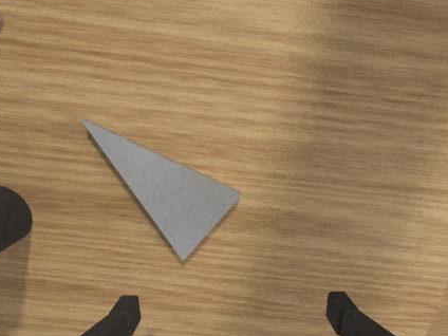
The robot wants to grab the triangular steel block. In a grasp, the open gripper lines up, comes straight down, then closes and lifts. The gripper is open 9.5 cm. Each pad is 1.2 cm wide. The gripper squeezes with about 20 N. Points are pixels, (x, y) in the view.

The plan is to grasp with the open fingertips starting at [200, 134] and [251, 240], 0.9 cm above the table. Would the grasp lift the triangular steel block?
No
